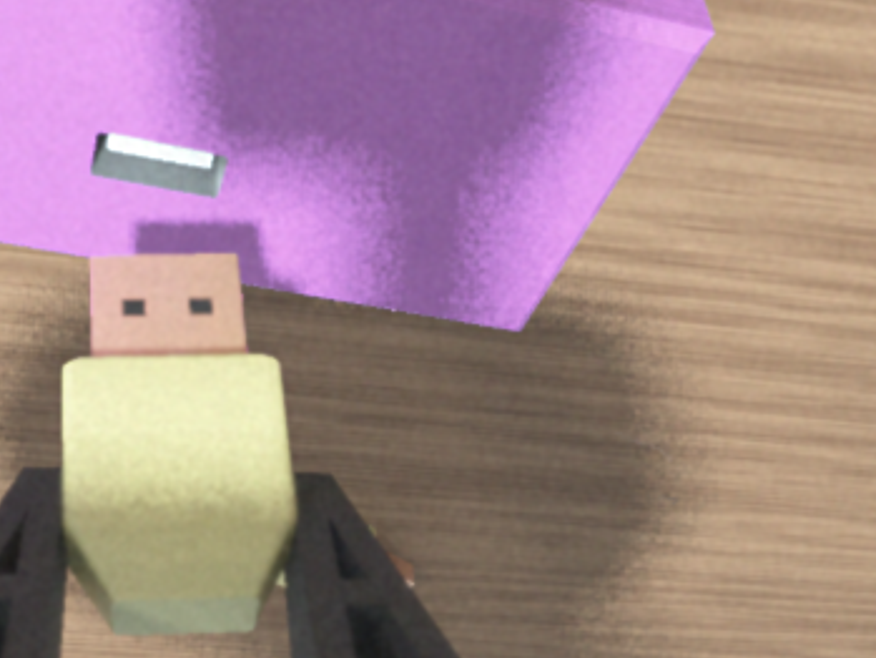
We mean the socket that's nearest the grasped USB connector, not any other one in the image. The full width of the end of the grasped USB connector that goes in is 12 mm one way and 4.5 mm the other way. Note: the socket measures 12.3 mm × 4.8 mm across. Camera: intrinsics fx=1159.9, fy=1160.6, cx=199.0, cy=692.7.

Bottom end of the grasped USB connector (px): (163, 273)
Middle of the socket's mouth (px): (158, 166)
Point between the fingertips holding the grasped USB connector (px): (176, 504)
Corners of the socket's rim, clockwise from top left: (96, 131), (229, 157), (216, 199), (89, 175)
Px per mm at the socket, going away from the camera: 9.3
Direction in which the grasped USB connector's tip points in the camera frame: [-0.06, -0.91, 0.42]
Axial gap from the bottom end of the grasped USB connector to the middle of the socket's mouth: 18 mm
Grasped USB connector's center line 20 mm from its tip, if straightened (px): (161, 468)
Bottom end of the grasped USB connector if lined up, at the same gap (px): (156, 311)
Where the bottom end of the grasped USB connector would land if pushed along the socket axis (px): (165, 125)

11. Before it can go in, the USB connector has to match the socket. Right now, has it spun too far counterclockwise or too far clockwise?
counterclockwise

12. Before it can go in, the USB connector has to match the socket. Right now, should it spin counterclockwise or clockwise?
clockwise

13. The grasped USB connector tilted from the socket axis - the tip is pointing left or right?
Left

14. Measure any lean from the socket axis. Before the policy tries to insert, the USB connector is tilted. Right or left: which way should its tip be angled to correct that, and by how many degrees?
Right, 3 degrees

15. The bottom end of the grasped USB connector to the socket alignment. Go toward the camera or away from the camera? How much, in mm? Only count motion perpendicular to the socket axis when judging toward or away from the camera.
4 mm away

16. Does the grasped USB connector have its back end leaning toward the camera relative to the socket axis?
No

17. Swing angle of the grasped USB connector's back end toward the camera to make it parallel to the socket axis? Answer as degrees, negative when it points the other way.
2

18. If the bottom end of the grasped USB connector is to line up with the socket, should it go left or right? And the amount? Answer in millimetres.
1 mm left
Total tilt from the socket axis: 4 degrees
